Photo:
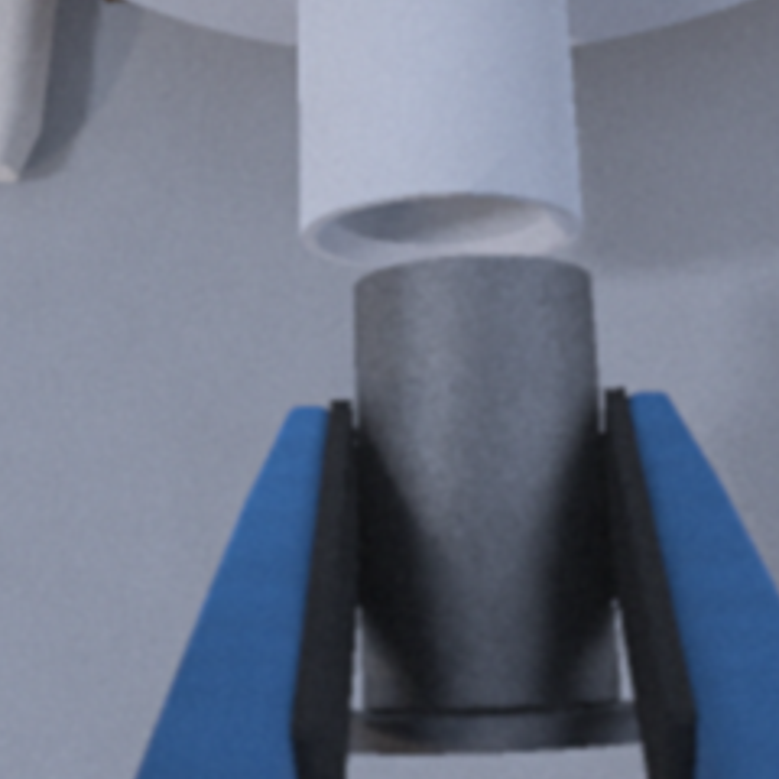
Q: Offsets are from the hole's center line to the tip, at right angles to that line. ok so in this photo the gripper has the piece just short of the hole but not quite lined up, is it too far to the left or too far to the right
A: too far to the right

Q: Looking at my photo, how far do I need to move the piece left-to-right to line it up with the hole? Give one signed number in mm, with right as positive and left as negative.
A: -2 mm

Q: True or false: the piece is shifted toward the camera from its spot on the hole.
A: True

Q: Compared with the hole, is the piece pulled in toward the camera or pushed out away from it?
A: Pulled in

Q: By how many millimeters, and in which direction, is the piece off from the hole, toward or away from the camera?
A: 14 mm toward the camera
